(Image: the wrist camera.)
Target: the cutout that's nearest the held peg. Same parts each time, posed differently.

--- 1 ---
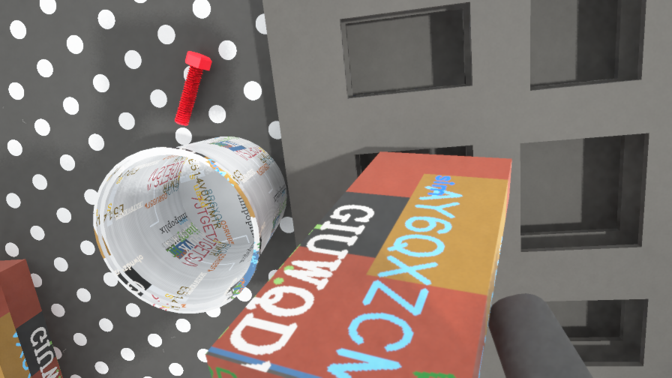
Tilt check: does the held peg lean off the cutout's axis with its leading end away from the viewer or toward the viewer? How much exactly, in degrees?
toward, 8°
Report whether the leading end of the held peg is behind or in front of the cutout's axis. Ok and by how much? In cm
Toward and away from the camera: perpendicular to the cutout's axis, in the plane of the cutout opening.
in front, 0.10 cm
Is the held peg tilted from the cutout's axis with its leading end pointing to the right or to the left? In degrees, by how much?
right, 17°
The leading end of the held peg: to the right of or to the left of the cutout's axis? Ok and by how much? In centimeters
right, 0.80 cm

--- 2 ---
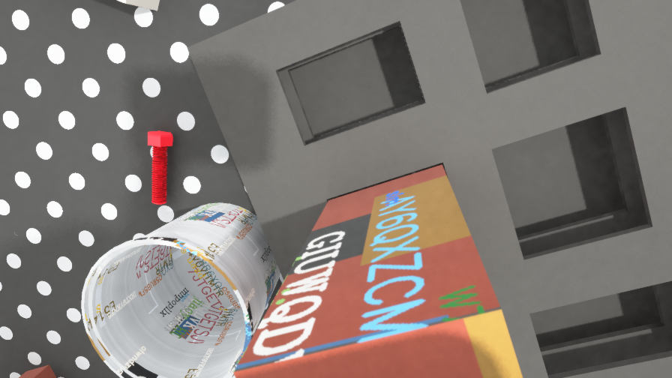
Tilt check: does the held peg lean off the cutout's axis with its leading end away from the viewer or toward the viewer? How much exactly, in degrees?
0°
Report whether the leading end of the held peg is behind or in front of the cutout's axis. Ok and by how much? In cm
in front, 0.01 cm
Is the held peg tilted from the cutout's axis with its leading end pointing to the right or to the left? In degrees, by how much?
0°
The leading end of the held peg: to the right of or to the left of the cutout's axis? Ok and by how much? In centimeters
right, 0.01 cm

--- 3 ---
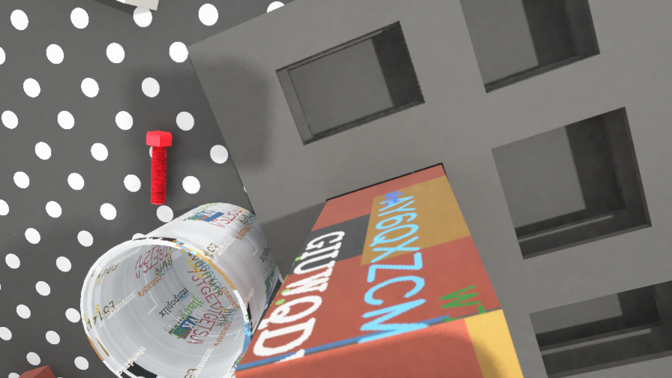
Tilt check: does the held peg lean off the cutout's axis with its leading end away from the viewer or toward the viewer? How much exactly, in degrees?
0°
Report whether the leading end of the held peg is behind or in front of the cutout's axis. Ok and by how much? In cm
0.00 cm
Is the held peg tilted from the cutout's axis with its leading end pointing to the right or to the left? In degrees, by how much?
0°
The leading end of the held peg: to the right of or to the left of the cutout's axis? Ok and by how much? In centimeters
0.00 cm

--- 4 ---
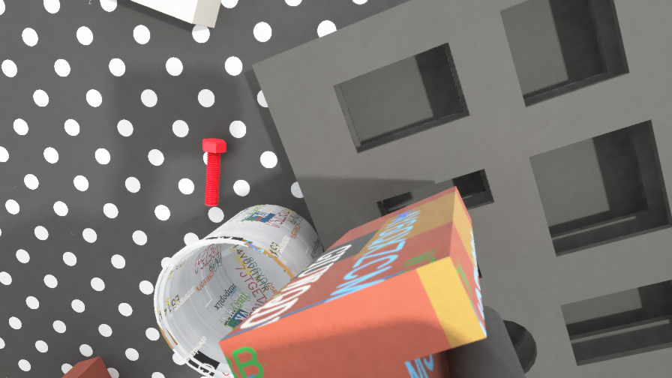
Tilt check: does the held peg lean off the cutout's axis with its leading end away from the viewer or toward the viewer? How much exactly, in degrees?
away, 10°
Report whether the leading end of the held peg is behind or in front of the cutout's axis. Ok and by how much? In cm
behind, 0.09 cm
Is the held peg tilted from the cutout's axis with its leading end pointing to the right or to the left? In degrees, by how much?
right, 6°
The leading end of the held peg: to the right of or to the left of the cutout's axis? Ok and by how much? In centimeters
left, 0.85 cm
